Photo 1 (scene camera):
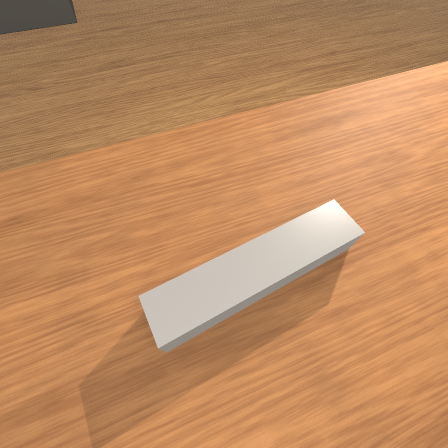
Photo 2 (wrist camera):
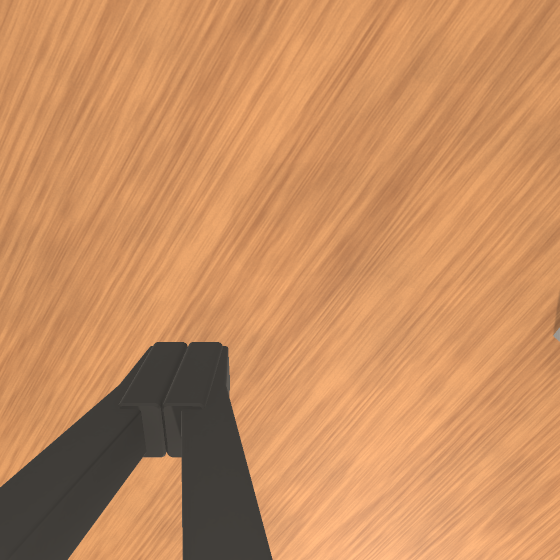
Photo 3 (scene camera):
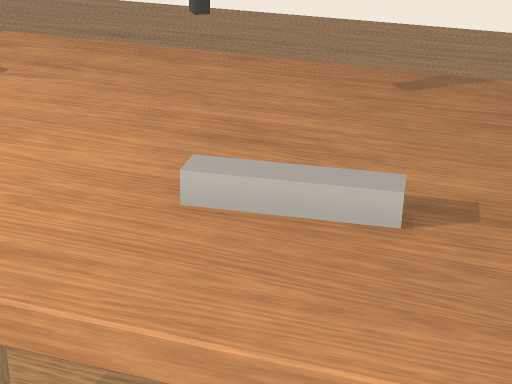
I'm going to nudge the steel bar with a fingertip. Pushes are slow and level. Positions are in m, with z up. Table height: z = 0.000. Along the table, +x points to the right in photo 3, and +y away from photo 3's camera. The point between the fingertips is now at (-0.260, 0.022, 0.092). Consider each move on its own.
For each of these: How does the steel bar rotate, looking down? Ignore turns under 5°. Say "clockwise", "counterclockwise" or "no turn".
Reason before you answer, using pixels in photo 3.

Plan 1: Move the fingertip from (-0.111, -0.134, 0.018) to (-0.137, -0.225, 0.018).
Center of mass: (292, 189)
Path: (399, 165) to (380, 219)
Looking along the push, its line passes 0.063 m left of the center of mass.
Pushing on the left turns it clockwise.
Answer: clockwise

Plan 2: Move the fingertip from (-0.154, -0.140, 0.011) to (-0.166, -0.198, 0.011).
Center of mass: (292, 189)
Path: (338, 175) to (326, 210)
Looking along the push, its line passes 0.026 m left of the center of mass.
Pushing on the left turns it clockwise.
Answer: clockwise
